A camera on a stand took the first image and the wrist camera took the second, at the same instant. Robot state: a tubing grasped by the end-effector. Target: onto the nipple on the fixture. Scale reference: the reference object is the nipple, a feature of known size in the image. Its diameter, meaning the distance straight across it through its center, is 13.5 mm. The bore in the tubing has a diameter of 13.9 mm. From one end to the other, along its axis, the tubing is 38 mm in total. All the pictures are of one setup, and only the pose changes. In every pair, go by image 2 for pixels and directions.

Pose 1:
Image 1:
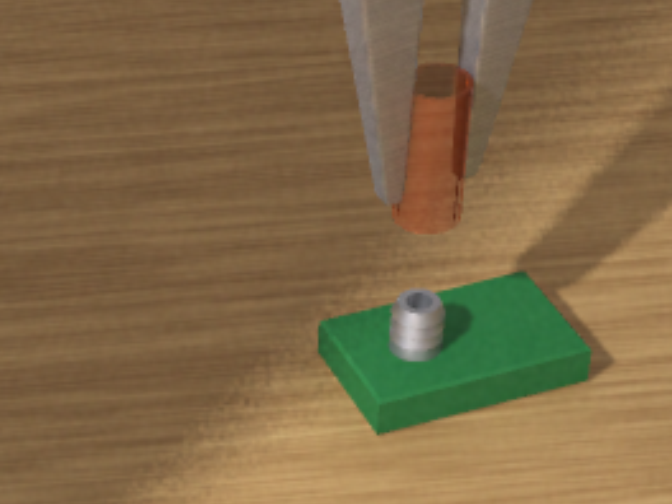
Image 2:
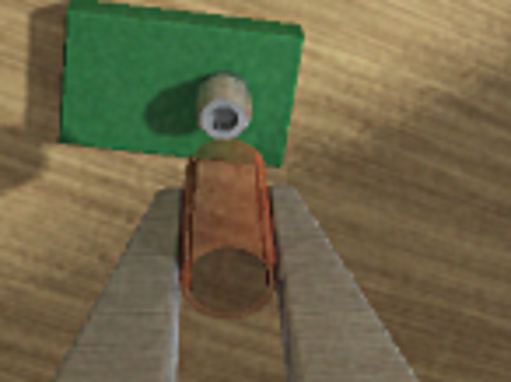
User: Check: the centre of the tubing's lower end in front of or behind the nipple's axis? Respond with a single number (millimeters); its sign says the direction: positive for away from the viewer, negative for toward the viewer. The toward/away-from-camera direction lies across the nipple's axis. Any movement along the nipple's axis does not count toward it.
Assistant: 0.0
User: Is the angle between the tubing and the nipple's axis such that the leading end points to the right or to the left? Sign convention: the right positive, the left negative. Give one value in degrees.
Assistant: 0
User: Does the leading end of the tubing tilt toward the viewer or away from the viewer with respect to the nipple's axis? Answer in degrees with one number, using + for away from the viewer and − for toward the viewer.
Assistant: 0
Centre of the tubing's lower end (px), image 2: [225, 173]
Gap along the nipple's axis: 26.0 mm

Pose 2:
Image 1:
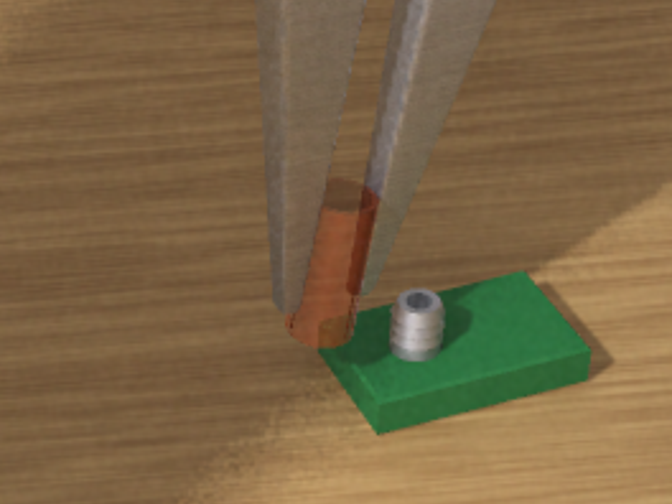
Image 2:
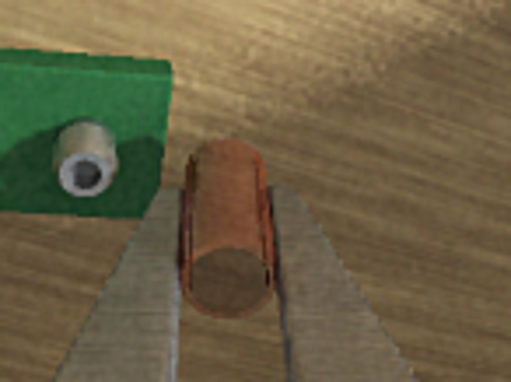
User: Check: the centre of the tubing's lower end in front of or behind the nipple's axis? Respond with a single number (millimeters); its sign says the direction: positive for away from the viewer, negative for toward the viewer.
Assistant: 4.4
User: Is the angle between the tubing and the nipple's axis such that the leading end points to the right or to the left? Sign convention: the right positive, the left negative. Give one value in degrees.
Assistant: 8
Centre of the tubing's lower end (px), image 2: [225, 173]
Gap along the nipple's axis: 1.5 mm

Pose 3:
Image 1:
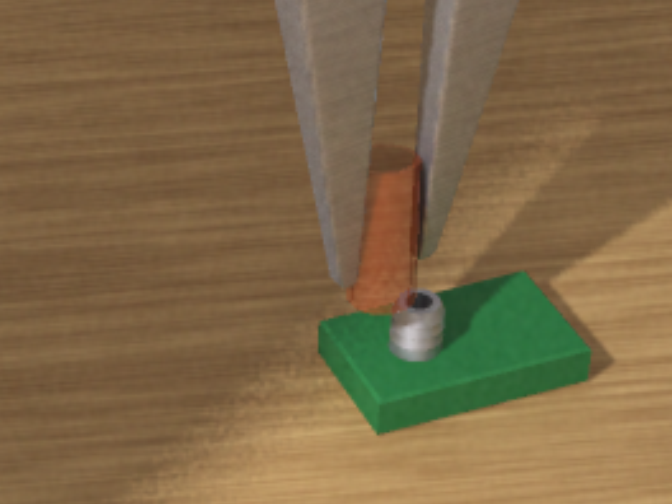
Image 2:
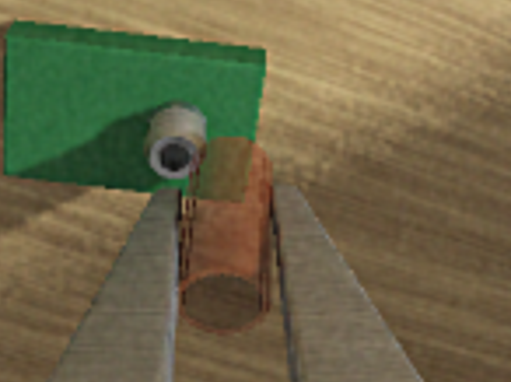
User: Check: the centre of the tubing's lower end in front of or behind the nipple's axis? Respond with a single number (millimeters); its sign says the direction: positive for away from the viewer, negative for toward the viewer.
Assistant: -1.4
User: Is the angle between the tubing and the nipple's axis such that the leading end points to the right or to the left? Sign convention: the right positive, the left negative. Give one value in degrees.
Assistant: 2
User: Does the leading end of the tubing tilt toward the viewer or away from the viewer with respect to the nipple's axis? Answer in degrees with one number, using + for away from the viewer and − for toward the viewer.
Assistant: -7
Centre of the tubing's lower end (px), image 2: [231, 167]
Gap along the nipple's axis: 5.7 mm
